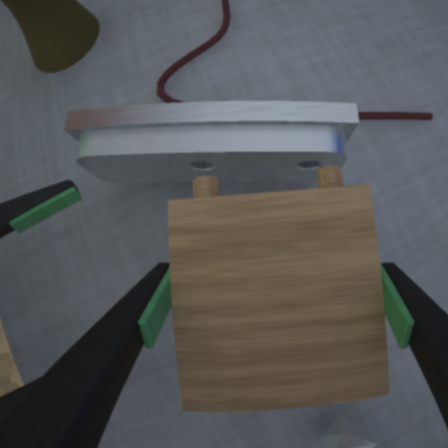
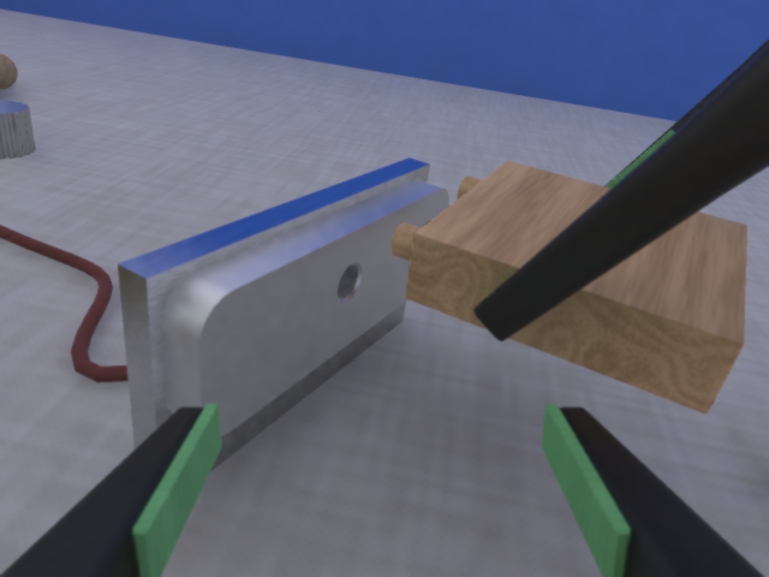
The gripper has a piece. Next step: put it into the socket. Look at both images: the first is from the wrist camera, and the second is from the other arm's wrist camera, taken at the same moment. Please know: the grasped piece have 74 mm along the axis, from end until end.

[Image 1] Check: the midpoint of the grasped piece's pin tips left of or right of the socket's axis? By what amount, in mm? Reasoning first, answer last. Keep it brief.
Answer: Leading end at (267, 173), socket at (255, 165)
Gap along the axis ≈ 8.3 mm
Pushed straight in, it lands at (266, 150)
Its miss has a component of 11.5 px right
Scale that way ≈ 2.8 px/mm
Offset = 11.5 / 2.8 = 4.1 mm
Final answer: right, 4.1 mm

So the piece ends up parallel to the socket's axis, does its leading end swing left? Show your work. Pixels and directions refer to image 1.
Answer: Leading end at (267, 173)
50 mm back along its center line: (279, 329)
If it were straight, that would be at (270, 330)
The difference has a component of 9.5 px right
At about 3.25 px/mm, that's 9.5 / 3.25 = 2.9 mm
Its tail end leans asin(2.9 / 50) = 3° that way, so its leading end points left
Final answer: no

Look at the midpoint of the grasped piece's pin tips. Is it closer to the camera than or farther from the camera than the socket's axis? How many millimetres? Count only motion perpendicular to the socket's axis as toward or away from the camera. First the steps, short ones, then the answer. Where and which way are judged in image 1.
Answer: Image 1: leading end at (267, 173), socket at (255, 165)
Image 2: leading end at (433, 211), socket at (391, 257)
Let g be the gap along the axis, d the offset away from image 1's camera, and s the offset to the right in image 1
s ≈ 4.1 mm
In image 1 it looks 2.7 mm out along the axis: 0.94 g + 0.33 d - 0.01 s = 2.7
In image 2 it looks -15.7 mm across the axis (down is positive): 0.87 d - 0.49 s = -15.7
Solving: g = 8.4 mm, d = -15.7 mm
Final answer: closer, 15.7 mm

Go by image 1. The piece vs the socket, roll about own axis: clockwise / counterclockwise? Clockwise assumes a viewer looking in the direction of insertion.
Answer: counterclockwise

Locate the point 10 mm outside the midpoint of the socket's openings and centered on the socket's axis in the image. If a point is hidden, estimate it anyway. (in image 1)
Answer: (255, 191)

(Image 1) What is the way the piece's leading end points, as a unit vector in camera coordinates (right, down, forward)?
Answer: [-0.08, -0.97, 0.24]

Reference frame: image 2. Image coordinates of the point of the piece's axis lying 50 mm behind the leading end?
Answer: (622, 271)

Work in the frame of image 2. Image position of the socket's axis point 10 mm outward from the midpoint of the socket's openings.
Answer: (422, 269)

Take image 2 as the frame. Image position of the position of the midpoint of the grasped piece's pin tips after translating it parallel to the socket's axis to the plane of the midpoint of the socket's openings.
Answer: (406, 202)
